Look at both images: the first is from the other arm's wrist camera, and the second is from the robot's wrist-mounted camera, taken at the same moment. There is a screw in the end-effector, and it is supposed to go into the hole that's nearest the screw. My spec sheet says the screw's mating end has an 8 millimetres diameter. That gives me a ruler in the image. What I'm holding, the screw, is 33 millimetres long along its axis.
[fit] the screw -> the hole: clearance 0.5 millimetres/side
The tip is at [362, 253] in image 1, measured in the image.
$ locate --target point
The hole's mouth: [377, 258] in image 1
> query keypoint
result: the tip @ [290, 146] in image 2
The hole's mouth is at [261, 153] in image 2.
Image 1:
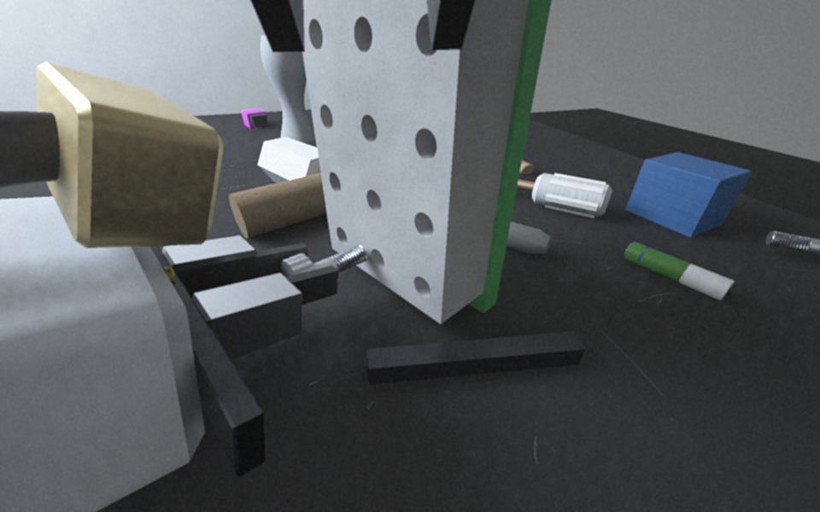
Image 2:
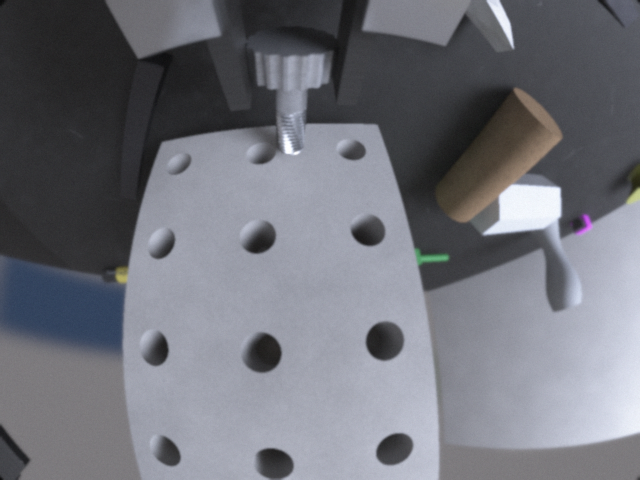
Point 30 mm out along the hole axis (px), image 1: [316, 289]
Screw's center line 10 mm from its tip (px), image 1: [343, 261]
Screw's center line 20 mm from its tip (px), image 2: [291, 89]
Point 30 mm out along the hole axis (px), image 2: [244, 62]
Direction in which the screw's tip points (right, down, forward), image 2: [-0.09, 0.39, 0.92]
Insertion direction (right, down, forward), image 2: [-0.05, 0.39, 0.92]
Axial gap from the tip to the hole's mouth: 1 mm
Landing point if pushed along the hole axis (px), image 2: [290, 149]
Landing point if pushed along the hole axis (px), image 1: [365, 251]
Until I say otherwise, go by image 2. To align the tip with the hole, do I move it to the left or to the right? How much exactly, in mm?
9 mm left
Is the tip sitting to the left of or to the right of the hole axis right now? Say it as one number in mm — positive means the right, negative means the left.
+9
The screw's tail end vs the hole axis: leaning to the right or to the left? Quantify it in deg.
2° right
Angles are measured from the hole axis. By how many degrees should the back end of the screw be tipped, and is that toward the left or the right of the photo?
2°, toward the left.
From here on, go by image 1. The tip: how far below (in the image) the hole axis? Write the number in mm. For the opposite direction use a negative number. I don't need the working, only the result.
-5
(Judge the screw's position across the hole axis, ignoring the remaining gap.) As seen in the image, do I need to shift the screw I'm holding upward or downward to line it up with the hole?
downward
